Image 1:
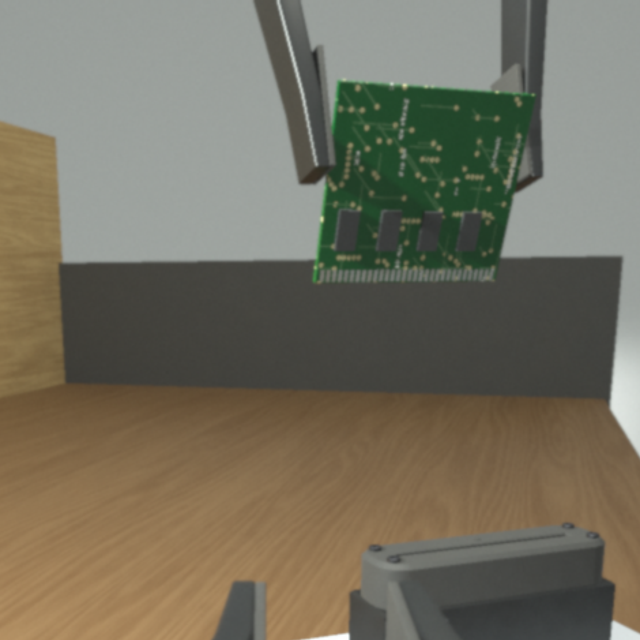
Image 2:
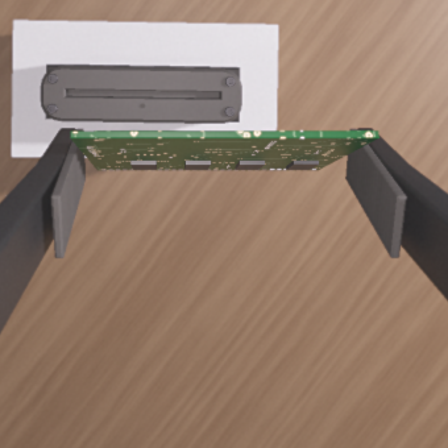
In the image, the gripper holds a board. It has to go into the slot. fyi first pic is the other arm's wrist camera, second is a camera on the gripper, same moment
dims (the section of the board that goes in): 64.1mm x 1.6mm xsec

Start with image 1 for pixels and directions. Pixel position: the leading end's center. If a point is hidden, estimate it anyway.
(407, 281)
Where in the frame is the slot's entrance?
(485, 543)
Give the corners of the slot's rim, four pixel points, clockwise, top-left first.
(393, 553), (565, 532), (570, 534), (398, 555)
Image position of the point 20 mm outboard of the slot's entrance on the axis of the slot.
(488, 484)
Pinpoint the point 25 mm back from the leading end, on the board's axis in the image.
(421, 199)
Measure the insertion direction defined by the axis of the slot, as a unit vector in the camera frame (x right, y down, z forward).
[0.01, 0.97, 0.23]
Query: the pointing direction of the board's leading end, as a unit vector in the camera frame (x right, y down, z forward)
[-0.09, 0.87, 0.48]
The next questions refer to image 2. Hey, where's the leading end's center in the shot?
(208, 167)
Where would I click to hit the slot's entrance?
(143, 94)
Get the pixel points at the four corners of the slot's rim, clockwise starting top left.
(65, 89), (220, 92), (220, 99), (65, 96)
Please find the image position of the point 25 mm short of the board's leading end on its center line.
(214, 155)
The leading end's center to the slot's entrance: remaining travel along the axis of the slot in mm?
83.4 mm
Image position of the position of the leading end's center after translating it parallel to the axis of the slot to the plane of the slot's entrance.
(195, 134)
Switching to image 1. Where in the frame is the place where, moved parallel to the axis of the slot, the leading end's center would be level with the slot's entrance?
(399, 537)
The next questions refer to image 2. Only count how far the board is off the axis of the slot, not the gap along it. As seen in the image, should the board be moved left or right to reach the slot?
Left
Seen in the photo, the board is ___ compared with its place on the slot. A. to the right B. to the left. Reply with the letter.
A
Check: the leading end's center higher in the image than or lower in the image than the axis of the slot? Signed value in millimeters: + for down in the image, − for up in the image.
16.9
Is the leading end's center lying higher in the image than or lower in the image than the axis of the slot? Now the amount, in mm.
Lower, 16.9 mm
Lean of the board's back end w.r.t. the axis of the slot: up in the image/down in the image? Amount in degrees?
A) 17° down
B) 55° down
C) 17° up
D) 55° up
C
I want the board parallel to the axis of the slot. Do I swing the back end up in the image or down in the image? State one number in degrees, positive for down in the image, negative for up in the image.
17
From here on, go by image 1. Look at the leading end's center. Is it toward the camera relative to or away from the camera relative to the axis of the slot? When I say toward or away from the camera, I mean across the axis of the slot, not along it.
Away
